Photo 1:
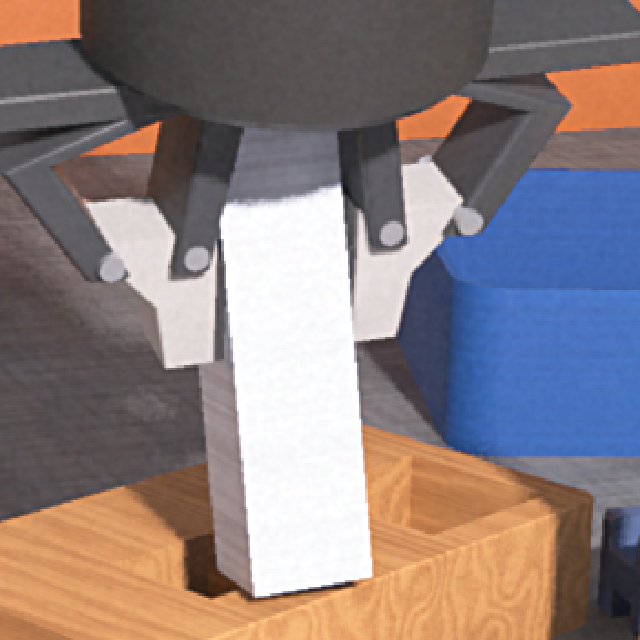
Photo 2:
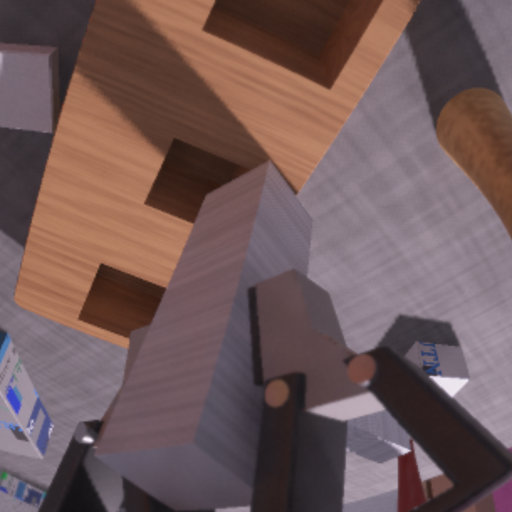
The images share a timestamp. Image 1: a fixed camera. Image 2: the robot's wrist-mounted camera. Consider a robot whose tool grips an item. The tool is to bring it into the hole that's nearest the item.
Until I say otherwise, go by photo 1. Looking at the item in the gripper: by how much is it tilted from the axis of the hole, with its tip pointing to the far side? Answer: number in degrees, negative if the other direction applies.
-5

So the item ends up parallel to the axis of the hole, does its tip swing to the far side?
Yes

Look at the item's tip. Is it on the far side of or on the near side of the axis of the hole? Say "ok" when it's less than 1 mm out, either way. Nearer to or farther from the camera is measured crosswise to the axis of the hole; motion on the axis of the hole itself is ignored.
Near side

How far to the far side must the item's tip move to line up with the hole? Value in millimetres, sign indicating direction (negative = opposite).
9.3

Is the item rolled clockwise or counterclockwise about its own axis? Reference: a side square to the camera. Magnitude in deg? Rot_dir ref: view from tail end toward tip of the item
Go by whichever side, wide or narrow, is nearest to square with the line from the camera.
Counterclockwise, 18°

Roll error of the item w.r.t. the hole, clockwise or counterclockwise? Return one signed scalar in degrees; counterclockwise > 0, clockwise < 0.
-28

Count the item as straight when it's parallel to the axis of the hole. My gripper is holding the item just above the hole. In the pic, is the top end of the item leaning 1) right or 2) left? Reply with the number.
2

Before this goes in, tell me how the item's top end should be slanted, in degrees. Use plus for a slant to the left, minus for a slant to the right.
-6°
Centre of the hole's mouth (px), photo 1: (210, 565)
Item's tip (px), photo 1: (293, 572)
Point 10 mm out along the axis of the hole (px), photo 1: (211, 515)
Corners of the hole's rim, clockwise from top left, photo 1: (113, 564), (209, 532), (306, 566), (211, 599)
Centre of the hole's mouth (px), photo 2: (198, 189)
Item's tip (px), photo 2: (259, 207)
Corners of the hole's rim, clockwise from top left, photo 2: (174, 137), (258, 173), (220, 234), (143, 204)
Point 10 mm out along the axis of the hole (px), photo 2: (195, 210)
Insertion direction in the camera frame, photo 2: [0.12, -0.57, 0.82]
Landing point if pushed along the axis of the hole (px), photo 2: (259, 202)
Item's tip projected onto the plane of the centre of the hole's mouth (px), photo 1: (293, 584)
